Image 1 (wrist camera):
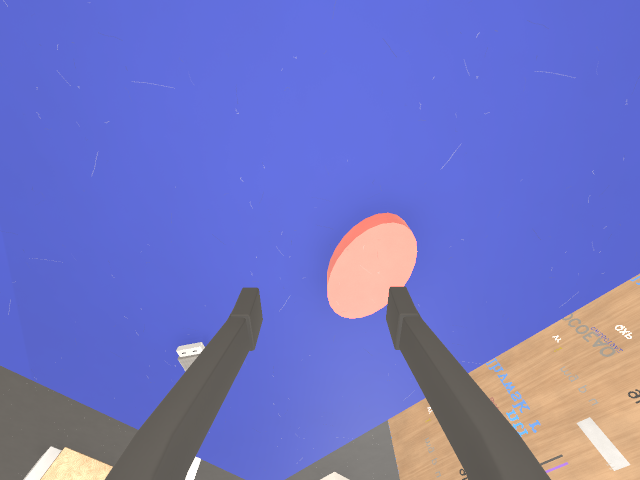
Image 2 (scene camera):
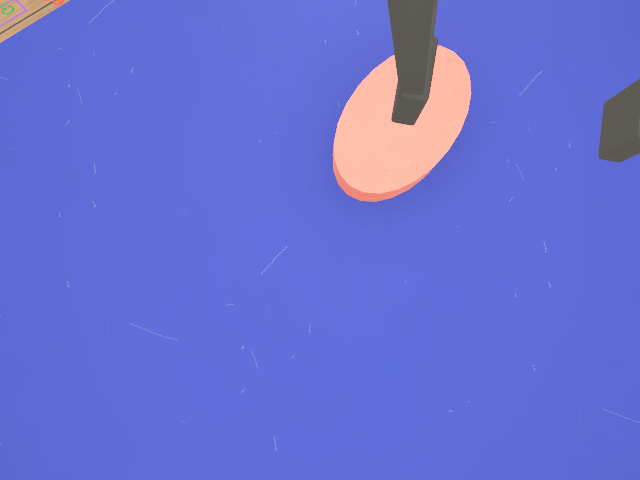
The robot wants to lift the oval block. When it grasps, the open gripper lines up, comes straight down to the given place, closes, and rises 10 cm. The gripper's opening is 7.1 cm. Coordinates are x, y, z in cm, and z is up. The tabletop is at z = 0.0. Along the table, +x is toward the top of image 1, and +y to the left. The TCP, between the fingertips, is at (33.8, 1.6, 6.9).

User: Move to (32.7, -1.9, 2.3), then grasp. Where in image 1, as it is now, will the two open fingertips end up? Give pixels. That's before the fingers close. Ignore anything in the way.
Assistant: (323, 276) and (421, 275)

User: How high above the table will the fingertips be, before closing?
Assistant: 2.3 cm

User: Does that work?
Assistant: No.

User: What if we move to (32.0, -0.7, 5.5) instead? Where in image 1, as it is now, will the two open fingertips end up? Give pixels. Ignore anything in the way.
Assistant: (303, 313) and (415, 312)

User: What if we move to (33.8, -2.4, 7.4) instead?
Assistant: (332, 310) and (462, 309)

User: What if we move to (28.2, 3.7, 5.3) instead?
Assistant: (242, 354) and (343, 354)

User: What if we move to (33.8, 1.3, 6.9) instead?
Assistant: (266, 304) and (392, 303)

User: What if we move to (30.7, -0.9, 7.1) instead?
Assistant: (307, 348) and (424, 347)

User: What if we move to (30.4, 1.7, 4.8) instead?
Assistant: (269, 325) and (373, 324)

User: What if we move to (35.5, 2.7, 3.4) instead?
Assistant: (251, 249) and (361, 248)

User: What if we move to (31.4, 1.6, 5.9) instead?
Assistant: (267, 325) and (380, 324)
